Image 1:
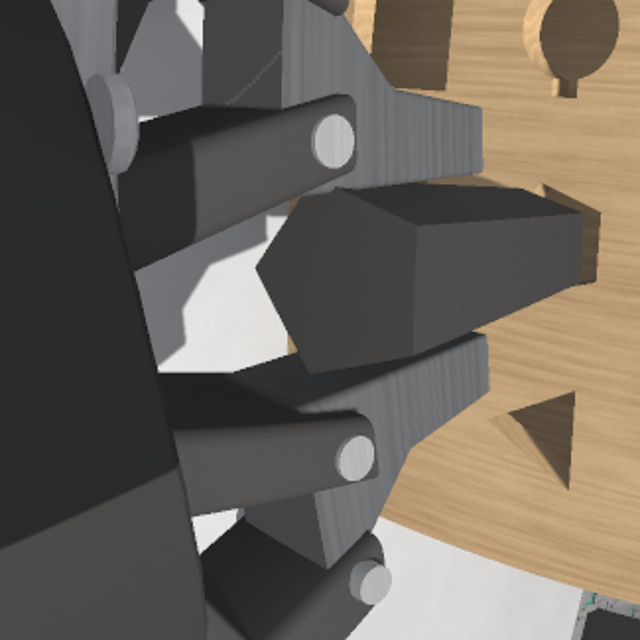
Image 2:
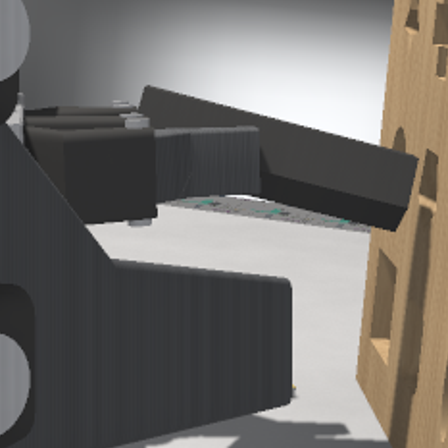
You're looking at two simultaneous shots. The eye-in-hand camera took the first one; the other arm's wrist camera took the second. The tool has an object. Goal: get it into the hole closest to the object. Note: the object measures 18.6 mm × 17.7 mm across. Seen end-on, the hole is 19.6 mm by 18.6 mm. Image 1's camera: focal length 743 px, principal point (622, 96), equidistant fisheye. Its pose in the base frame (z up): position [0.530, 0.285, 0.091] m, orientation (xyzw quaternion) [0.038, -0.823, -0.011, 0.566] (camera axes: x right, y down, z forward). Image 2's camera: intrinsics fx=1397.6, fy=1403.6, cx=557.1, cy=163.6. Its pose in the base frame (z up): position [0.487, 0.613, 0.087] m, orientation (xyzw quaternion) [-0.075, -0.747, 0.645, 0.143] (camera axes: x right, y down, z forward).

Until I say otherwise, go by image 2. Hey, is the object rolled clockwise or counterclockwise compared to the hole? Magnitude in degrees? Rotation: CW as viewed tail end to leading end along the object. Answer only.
3.4° counterclockwise

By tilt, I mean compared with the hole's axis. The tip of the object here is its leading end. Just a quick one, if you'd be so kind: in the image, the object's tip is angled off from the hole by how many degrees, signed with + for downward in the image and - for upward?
+10.3°

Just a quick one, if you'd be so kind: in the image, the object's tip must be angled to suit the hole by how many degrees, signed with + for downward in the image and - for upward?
-10.3°

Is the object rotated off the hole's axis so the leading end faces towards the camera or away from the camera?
towards

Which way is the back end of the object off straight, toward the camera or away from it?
Away from the camera, by 3.8°.
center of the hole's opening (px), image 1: (553, 240)
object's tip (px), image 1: (535, 244)
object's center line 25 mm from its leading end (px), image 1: (480, 255)
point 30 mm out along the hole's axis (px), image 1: (456, 267)
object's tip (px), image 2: (406, 190)
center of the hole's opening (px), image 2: (428, 188)
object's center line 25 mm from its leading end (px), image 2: (297, 162)
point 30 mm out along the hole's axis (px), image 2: (295, 179)
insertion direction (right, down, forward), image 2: [0.95, 0.07, 0.31]
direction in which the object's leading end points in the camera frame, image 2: [0.94, 0.25, 0.24]
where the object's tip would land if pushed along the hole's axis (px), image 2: (428, 191)
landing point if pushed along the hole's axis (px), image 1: (549, 240)
